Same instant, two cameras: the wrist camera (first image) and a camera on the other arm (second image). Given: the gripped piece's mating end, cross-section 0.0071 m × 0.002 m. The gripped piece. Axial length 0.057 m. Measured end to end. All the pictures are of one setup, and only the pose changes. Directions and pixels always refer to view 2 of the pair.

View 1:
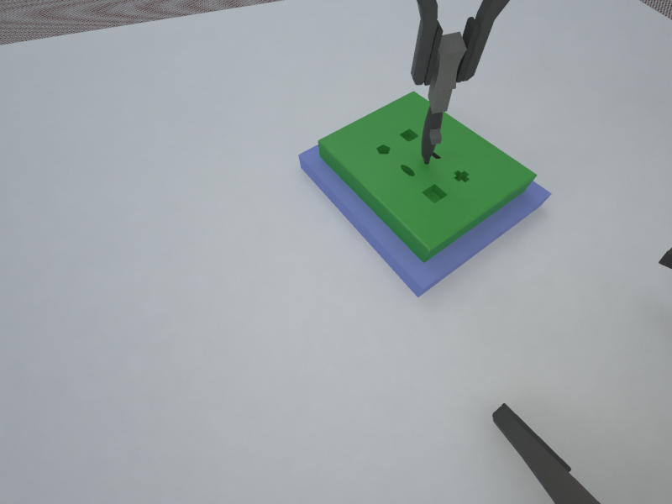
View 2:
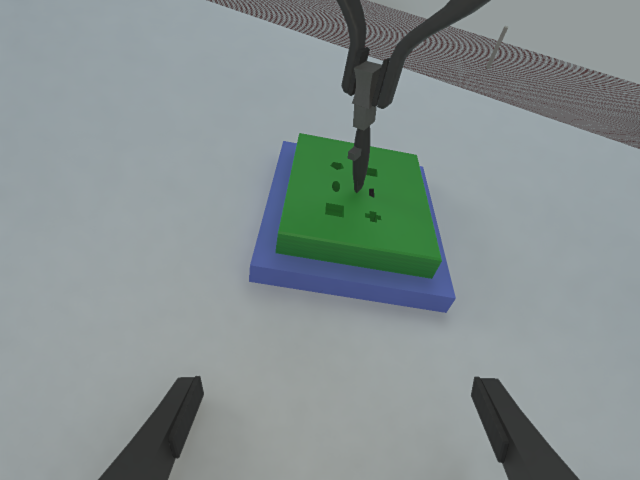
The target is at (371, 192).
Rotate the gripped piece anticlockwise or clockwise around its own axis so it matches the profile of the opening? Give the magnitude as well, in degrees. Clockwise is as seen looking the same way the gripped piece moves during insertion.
31.5° anticlockwise
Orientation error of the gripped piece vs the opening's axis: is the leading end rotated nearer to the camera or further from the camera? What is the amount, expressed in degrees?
4.7° further
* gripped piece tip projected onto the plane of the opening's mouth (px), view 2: (357, 191)
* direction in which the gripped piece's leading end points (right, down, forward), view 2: [0.00, 0.70, 0.72]

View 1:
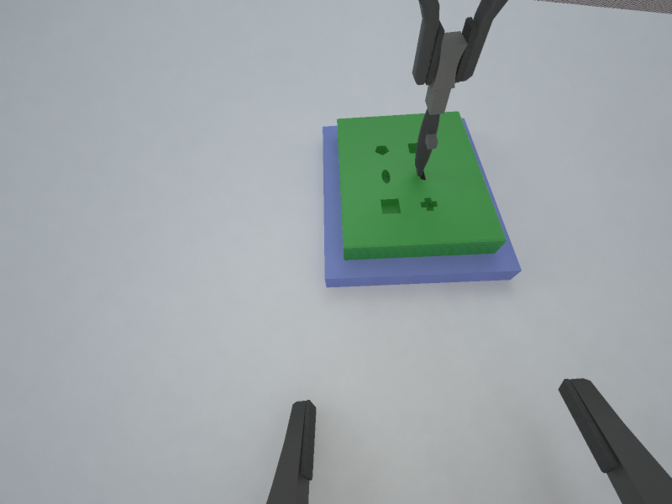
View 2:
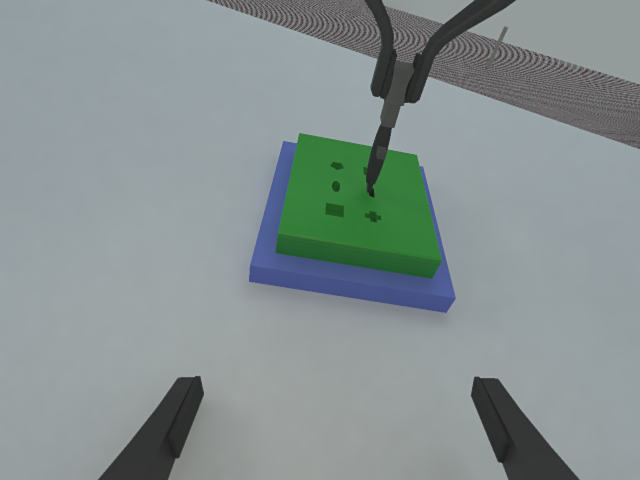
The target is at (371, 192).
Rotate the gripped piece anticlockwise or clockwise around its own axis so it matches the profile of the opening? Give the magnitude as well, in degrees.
0.6° clockwise
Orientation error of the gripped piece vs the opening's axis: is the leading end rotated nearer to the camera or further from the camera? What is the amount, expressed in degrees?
1.4° nearer
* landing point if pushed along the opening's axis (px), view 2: (367, 191)
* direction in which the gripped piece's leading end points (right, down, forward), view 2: [-0.15, 0.74, 0.66]

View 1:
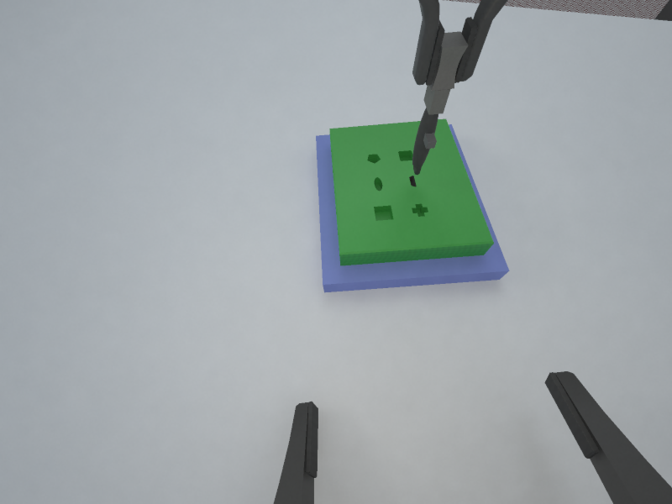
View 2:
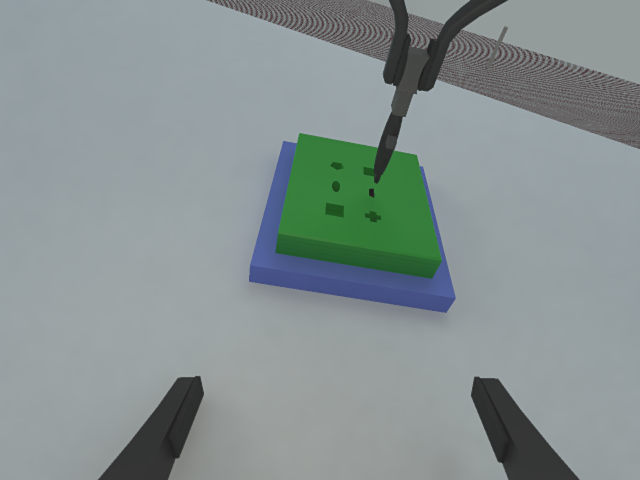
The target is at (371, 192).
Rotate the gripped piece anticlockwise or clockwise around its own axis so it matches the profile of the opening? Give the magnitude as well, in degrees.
0.0°
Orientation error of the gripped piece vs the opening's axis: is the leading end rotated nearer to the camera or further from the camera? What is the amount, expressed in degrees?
0.0°
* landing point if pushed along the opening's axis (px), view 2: (371, 192)
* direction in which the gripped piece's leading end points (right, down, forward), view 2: [-0.17, 0.71, 0.68]
